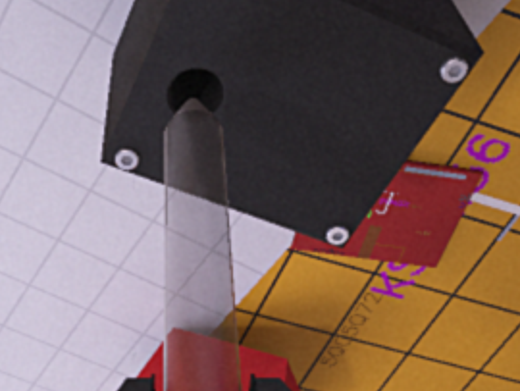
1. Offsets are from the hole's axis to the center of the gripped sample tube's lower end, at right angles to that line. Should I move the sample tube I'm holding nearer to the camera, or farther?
I should move it farther.

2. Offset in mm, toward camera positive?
3.4 mm

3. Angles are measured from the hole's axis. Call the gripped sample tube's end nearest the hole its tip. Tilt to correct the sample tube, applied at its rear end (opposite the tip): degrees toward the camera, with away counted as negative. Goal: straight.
5°

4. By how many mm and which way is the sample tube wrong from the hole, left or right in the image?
1.0 mm left

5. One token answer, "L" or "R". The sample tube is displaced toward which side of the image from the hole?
L

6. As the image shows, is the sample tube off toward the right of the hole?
No
